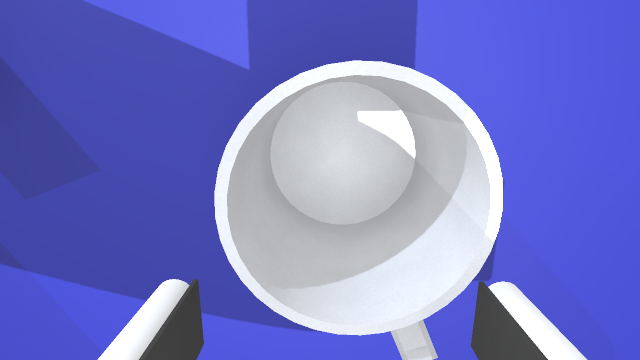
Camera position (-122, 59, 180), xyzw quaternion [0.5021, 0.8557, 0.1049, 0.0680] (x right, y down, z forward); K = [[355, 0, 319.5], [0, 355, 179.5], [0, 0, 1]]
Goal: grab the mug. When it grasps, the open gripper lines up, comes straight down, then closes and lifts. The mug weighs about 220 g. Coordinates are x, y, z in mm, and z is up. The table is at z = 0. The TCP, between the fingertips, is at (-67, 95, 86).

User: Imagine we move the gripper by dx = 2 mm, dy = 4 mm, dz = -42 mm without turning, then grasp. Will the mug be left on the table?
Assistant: No

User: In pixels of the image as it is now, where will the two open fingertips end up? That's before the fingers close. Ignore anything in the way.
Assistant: (241, 259) and (438, 260)

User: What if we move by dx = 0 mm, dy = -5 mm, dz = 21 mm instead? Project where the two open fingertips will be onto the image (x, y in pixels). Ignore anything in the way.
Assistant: (155, 354) and (492, 357)

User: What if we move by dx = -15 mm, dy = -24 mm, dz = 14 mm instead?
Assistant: (118, 260) and (451, 262)

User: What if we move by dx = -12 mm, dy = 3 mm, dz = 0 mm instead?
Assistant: (227, 286) and (506, 288)

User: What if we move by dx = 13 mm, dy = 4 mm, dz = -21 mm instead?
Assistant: (215, 309) and (440, 311)
